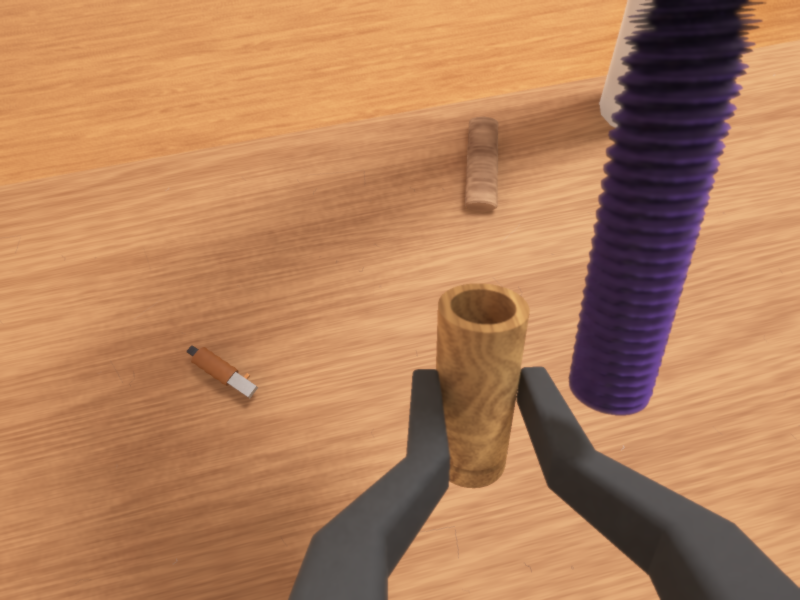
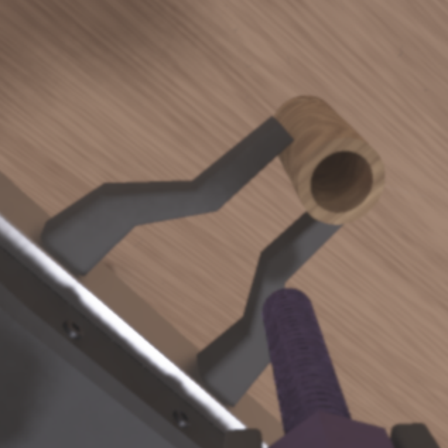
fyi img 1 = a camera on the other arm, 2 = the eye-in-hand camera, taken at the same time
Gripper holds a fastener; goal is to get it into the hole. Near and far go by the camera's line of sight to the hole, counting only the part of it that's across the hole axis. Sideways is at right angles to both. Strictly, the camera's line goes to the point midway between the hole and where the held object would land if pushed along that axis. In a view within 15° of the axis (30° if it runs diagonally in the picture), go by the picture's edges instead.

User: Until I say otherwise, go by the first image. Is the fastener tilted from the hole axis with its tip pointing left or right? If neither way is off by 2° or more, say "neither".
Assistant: Right
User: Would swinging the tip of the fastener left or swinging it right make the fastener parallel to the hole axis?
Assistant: Left
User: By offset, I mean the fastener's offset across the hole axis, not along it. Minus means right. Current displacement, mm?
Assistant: -23.1 mm
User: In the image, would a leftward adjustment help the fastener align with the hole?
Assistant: Yes
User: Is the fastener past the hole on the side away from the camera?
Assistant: No
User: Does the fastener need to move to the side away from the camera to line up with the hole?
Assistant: Yes
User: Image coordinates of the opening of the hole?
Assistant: (483, 305)
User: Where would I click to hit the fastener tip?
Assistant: (607, 389)
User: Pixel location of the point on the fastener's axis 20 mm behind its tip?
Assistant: (633, 275)
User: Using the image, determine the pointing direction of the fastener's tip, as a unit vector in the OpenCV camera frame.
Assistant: [0.07, 0.84, 0.53]
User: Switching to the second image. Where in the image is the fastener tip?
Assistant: (287, 310)
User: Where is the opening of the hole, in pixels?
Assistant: (341, 182)
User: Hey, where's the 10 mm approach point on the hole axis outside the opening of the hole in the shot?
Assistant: (352, 197)
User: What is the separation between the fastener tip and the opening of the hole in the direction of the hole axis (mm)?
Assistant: 1.8
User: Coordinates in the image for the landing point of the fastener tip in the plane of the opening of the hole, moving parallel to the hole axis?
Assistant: (285, 306)
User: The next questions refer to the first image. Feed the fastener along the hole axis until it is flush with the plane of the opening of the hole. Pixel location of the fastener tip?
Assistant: (605, 397)
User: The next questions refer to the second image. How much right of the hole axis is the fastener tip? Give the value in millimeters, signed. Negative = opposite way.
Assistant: -22.3
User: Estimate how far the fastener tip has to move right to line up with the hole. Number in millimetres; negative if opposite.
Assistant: 22.3
